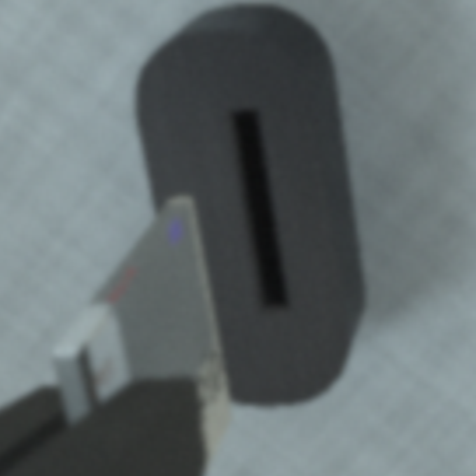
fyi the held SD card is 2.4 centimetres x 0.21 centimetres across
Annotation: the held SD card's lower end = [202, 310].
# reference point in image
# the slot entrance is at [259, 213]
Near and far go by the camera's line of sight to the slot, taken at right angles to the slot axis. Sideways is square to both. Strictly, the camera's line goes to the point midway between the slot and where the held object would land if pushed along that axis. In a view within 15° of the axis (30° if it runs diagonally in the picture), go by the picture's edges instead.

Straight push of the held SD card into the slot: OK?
Yes. It's lined up and straight, so guide it straight in.
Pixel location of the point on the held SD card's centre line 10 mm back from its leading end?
[175, 357]
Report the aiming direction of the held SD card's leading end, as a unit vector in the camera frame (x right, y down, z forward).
[0.06, -0.37, 0.93]
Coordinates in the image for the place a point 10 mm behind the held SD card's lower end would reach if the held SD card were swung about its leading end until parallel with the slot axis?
[174, 357]
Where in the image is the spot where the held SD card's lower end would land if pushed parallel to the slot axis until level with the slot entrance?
[260, 213]
